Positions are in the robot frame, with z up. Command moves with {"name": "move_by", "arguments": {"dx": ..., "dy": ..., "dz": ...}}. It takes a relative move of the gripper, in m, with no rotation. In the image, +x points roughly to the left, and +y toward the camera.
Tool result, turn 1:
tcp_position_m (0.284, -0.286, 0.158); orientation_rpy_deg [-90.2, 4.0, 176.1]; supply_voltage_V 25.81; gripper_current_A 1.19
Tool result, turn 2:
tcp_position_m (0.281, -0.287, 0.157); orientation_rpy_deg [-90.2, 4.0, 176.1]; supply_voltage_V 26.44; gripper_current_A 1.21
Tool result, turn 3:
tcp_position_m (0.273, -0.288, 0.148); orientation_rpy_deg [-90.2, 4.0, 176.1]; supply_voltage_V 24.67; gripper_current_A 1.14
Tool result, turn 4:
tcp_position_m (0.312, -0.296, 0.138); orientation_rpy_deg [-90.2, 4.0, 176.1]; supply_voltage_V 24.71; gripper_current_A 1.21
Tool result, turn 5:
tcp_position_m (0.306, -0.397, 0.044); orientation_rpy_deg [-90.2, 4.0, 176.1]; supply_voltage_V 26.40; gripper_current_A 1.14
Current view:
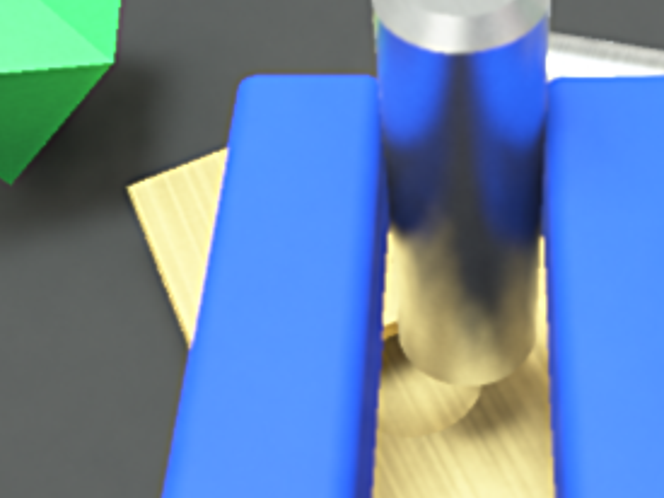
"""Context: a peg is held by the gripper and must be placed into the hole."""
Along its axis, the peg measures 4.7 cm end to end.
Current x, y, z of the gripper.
(0.306, -0.397, 0.044)
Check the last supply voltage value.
26.40 V
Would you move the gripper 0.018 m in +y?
{"name": "move_by", "arguments": {"dx": 0.000, "dy": 0.018, "dz": 0.000}}
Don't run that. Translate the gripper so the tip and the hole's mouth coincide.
{"name": "move_by", "arguments": {"dx": 0.006, "dy": -0.002, "dz": -0.008}}
